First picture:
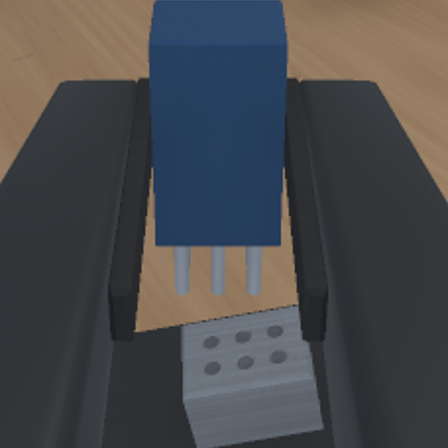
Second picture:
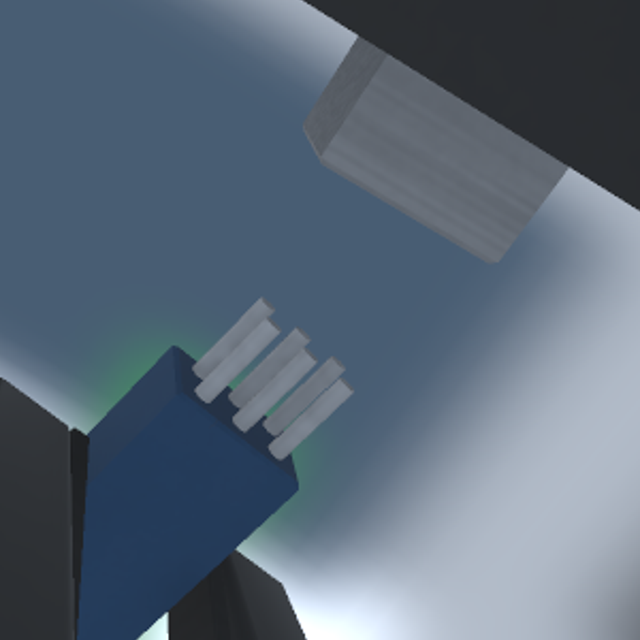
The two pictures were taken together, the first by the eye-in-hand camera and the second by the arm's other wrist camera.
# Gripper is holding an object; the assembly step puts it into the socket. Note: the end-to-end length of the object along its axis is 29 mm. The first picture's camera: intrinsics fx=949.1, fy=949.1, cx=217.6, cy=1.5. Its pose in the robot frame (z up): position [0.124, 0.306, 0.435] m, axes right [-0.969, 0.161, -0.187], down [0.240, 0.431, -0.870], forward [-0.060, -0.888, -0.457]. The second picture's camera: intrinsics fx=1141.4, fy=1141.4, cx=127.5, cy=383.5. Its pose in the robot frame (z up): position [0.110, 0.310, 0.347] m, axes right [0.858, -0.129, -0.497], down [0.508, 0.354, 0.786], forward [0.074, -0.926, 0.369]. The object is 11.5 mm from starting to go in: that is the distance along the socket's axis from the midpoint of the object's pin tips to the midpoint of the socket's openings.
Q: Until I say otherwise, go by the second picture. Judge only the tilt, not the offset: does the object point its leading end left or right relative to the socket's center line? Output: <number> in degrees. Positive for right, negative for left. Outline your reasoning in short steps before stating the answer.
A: Leading end at [307, 344]
20 mm back along its center line: [120, 527]
If it were straight, that would be at [161, 554]
The difference has a component of 48.4 px left
At about 13.25 px/mm, that's 48.4 / 13.25 = 3.7 mm
Its tail end leans asin(3.7 / 20) = 11° that way, so its leading end points right
Answer: 11
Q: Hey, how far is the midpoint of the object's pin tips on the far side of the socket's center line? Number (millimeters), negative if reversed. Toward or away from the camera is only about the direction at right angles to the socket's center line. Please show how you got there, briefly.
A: The second picture: leading end at [307, 344], socket at [392, 195]
The first picture: leading end at [218, 277], socket at [243, 348]
Let g be the gap along the axis, d the offset away from the second picture's camera, and s the offset to the right in the second picture
s ≈ 1.0 mm
In the second picture it looks 11.5 mm out along the axis: 0.99 g - 0.12 d = 11.5
In the first picture it looks 7.0 mm out along the axis: 0.68 g + 0.72 d - 0.14 s = 7.0
Solving: g = 11.5 mm, d = -0.9 mm
Answer: -0.9
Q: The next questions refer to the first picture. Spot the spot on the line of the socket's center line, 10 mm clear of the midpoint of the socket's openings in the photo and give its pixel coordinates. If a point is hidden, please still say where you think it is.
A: [226, 278]
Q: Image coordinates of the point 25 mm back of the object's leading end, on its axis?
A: [218, 59]
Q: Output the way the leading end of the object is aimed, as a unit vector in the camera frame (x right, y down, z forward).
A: [0.00, 0.89, 0.45]
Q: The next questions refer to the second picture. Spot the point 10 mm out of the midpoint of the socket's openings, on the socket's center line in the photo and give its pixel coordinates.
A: [309, 316]
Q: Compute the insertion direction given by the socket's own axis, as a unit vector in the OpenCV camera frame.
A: [0.50, -0.79, -0.37]
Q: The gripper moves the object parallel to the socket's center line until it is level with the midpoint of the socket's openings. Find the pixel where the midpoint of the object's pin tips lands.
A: [404, 205]
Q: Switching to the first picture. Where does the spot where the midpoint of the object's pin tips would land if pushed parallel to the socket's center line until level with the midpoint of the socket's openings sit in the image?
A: [238, 358]
